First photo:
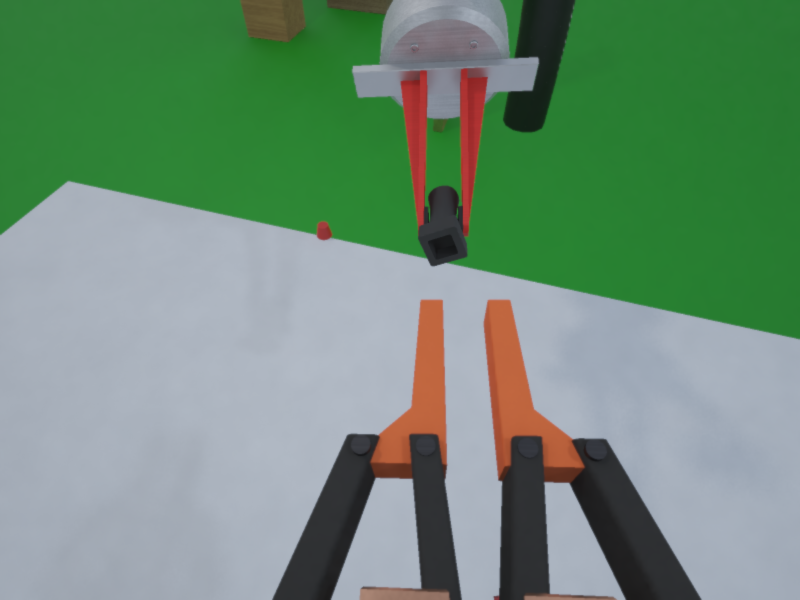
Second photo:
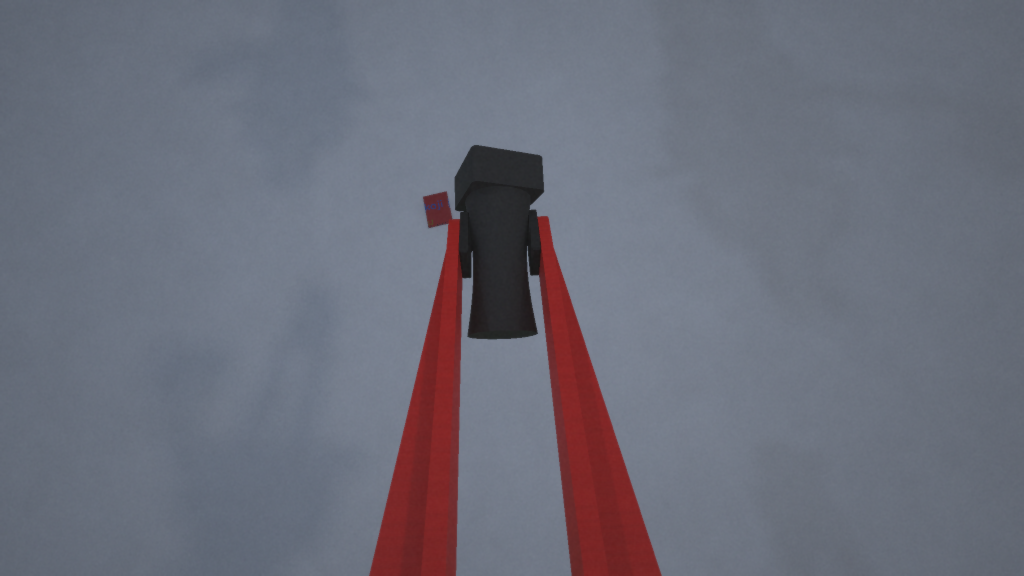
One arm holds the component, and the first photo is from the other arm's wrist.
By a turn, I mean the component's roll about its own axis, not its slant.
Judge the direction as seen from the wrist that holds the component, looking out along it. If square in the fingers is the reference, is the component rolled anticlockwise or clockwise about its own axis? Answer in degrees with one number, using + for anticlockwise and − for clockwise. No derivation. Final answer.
-20
